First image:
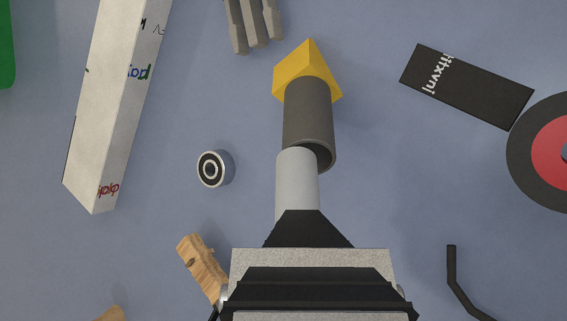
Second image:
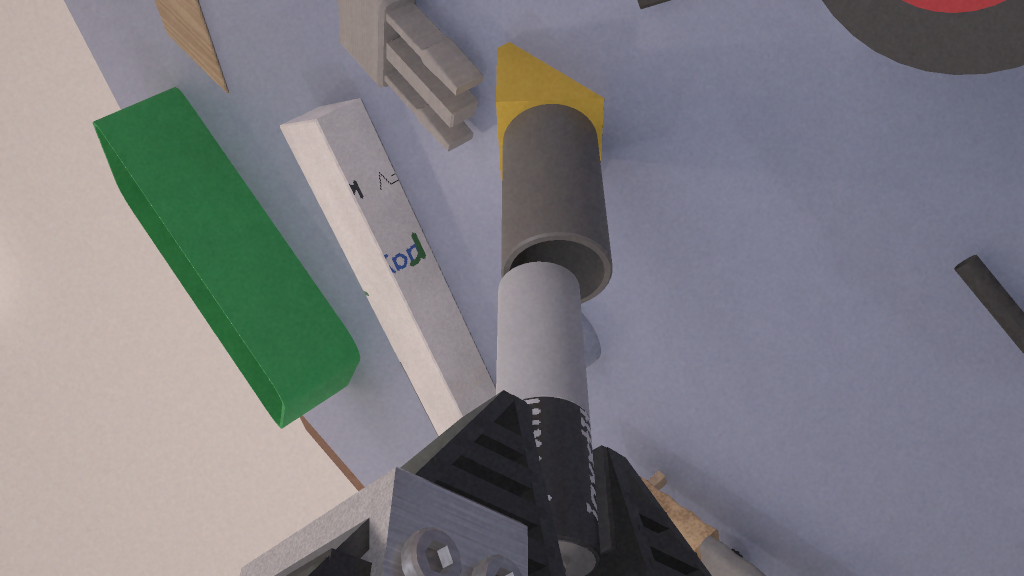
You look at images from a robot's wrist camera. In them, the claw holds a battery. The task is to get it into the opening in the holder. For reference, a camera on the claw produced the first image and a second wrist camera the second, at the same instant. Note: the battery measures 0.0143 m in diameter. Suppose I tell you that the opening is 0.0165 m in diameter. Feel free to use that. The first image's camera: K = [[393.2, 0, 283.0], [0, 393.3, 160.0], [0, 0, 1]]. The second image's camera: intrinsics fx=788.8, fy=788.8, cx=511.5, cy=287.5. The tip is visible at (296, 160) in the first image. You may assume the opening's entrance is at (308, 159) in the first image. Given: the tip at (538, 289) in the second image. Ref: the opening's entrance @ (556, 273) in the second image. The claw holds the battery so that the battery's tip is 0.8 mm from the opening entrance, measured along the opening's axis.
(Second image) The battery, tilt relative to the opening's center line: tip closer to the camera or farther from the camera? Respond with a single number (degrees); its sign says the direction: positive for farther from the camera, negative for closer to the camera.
2
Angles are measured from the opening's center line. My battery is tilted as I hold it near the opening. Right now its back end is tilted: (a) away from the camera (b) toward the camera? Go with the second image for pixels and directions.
b
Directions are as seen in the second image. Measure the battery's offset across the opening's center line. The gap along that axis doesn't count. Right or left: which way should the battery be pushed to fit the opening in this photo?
It should be pushed to the right.
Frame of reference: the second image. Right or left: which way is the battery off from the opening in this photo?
It's off to the left.
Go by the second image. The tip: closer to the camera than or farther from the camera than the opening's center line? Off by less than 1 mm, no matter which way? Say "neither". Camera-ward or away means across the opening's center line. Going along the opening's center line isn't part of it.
Farther
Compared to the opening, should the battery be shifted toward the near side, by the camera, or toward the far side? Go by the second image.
Toward the near side, 2.9 mm.
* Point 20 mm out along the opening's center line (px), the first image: (309, 205)
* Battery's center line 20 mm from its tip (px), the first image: (297, 205)
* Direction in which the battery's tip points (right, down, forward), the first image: [0.00, -0.72, 0.70]
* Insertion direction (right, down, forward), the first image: [0.03, -0.74, 0.68]
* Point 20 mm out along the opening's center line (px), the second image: (561, 367)
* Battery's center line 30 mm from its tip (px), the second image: (543, 434)
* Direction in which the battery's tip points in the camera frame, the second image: [0.00, -0.72, 0.70]
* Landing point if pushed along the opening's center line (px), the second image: (538, 286)
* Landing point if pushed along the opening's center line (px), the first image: (296, 158)
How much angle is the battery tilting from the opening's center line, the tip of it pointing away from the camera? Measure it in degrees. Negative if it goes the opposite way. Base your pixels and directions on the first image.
2
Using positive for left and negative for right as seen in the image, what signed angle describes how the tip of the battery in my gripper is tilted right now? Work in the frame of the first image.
2°
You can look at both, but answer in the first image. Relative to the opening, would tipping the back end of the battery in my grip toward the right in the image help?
No
